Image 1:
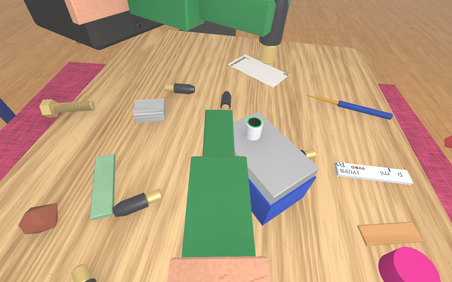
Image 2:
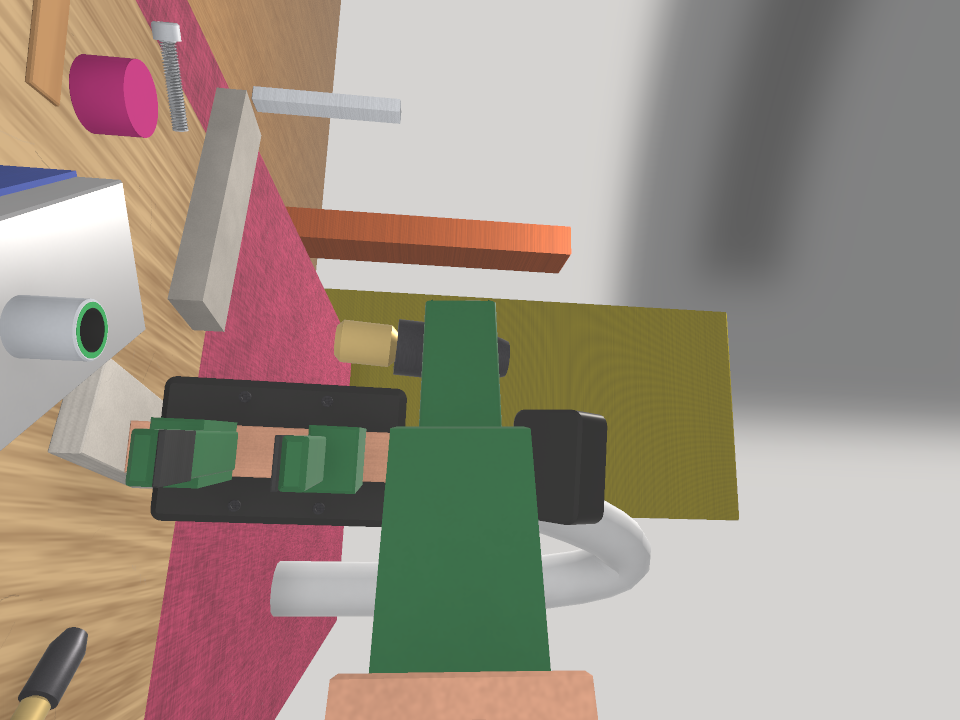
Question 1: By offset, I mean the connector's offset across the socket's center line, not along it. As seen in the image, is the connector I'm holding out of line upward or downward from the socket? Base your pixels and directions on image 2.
upward
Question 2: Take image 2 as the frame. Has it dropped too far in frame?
No
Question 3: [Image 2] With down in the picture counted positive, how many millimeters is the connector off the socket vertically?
-0.6 mm
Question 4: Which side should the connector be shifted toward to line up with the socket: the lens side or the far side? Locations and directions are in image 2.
the far side
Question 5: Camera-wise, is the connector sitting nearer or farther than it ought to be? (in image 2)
nearer
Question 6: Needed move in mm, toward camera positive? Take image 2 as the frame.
-0.7 mm
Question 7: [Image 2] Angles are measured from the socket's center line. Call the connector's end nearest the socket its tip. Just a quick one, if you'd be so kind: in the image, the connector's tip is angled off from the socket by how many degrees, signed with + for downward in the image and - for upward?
-3°
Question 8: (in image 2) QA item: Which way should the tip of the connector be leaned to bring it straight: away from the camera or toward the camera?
The tip should be leaned 4° away from the camera.
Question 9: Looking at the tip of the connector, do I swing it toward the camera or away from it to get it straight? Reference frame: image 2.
Away
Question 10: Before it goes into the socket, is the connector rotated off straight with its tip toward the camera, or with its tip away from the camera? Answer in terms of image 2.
It's rotated with its tip toward the camera.
